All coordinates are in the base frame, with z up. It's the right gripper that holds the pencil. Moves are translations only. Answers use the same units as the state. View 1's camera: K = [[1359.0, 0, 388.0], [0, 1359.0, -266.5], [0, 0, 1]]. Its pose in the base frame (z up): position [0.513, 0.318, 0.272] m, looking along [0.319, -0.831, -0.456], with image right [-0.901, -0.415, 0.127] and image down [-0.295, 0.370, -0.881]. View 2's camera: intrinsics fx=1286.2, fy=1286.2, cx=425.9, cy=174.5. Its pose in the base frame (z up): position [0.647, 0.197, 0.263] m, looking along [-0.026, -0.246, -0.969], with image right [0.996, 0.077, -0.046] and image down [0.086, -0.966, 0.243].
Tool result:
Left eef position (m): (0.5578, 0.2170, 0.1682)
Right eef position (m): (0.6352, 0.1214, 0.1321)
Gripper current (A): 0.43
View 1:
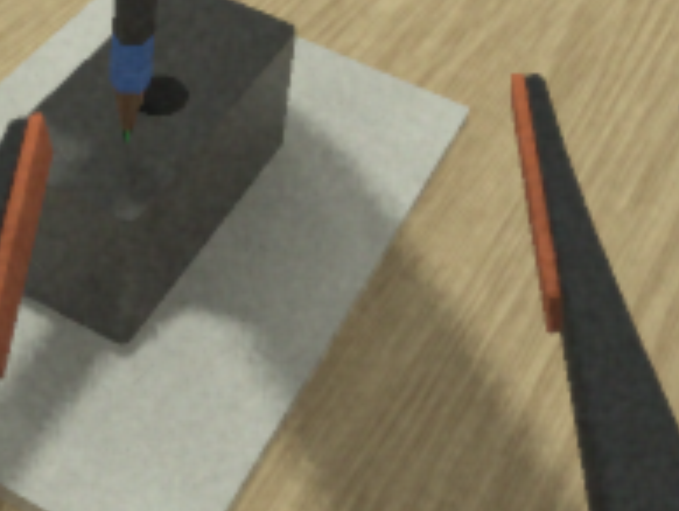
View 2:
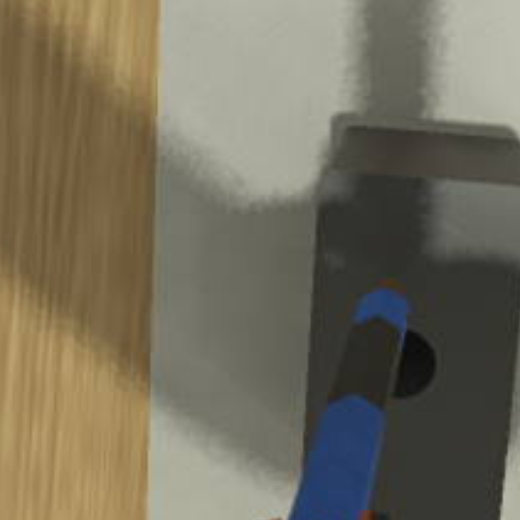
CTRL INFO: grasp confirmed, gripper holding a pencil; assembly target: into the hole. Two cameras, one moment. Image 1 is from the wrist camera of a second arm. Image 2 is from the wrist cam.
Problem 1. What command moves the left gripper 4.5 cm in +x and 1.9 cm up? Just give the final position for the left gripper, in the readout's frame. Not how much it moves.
(0.6028, 0.2170, 0.1872)

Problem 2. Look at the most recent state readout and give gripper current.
0.43 A
